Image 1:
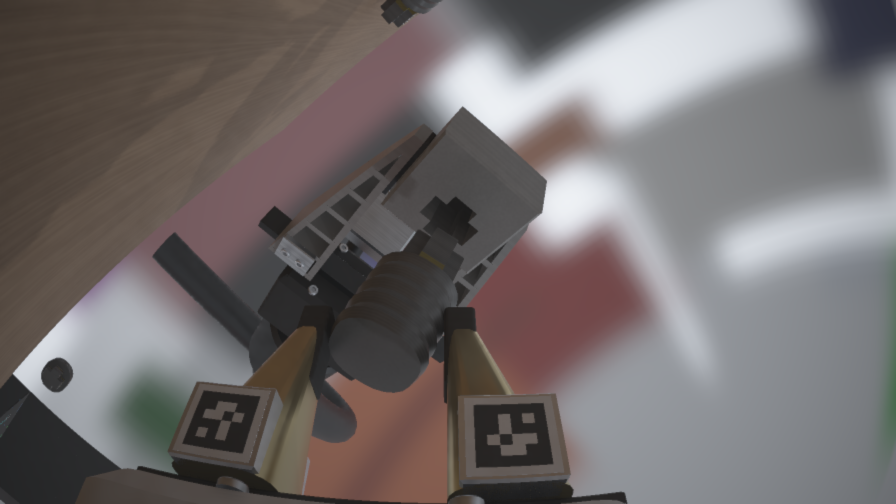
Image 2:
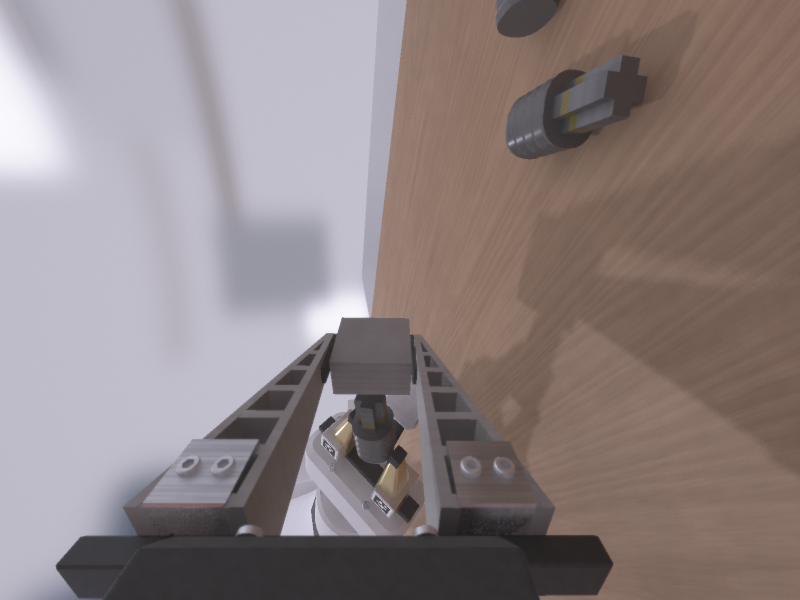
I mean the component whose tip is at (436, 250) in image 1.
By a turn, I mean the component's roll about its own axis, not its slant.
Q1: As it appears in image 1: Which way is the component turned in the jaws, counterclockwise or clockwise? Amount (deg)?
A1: 28 deg clockwise
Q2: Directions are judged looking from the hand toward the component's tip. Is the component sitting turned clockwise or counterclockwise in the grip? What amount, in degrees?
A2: 28 deg clockwise
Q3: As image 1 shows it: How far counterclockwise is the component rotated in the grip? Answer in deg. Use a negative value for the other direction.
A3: -28
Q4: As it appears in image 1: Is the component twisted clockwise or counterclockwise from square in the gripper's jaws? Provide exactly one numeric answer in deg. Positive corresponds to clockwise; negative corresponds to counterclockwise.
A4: 28
